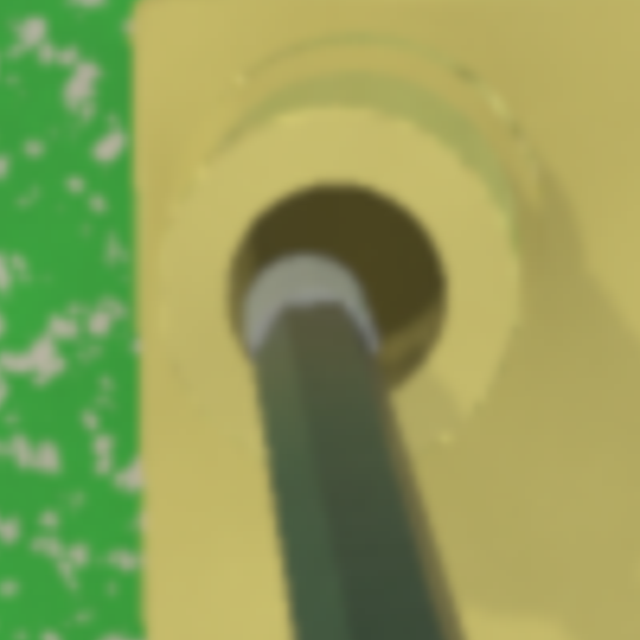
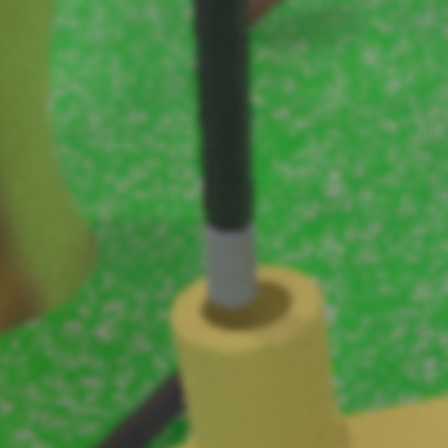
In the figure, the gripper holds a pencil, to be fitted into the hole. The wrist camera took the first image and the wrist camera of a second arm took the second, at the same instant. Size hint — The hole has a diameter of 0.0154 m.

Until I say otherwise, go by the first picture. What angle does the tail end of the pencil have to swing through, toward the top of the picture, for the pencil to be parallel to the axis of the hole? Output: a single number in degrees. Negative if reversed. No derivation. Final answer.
2
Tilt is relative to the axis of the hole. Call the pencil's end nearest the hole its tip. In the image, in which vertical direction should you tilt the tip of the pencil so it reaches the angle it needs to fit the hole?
Down
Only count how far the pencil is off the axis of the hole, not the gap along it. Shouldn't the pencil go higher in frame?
Yes
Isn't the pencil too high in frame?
No
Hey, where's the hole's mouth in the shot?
(336, 295)
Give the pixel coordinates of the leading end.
(304, 314)
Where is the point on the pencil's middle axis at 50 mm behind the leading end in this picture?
(345, 492)
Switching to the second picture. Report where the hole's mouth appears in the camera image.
(246, 304)
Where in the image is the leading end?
(232, 296)
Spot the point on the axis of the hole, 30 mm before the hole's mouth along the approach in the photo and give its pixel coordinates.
(220, 142)
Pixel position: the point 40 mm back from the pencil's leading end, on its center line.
(223, 73)
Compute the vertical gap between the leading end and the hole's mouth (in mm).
3 mm
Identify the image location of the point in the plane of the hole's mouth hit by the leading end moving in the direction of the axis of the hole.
(234, 309)
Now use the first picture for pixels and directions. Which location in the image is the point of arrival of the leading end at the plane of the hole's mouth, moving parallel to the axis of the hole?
(306, 308)
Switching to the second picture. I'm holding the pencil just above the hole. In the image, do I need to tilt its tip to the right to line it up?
Yes
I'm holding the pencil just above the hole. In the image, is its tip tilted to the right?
No
